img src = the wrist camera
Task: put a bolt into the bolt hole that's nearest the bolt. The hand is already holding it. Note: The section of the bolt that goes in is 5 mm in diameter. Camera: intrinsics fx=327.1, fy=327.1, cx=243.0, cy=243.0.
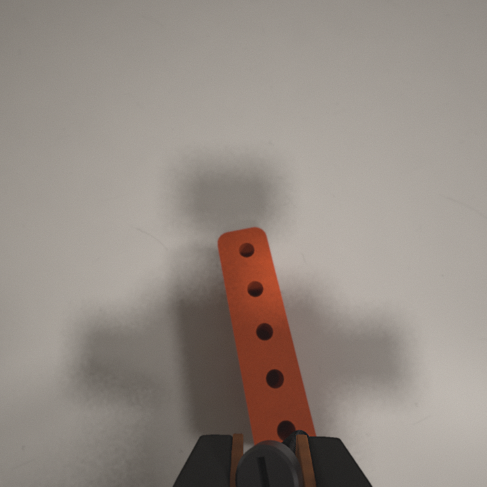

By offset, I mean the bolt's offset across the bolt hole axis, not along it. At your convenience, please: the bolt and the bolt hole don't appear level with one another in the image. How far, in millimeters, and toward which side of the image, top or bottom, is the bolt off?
Toward the top, 2 mm
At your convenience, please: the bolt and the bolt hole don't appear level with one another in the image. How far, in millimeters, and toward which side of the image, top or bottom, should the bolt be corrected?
Toward the bottom, 2 mm
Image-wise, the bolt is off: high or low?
High
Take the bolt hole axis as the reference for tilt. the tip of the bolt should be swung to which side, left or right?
left
